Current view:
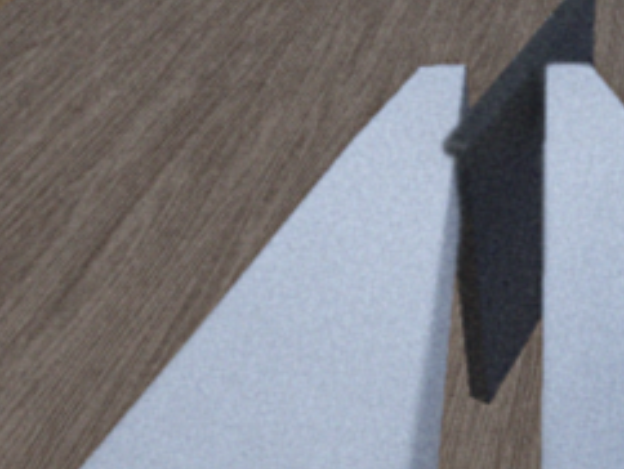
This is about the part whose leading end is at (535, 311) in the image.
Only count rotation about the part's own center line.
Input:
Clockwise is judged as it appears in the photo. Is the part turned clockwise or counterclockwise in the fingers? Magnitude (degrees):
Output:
25.1° clockwise

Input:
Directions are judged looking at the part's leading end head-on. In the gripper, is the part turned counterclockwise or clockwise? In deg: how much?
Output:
25.1° counterclockwise

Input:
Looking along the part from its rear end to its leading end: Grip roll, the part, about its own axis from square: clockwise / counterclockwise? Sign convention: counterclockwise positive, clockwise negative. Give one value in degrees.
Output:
-25.1
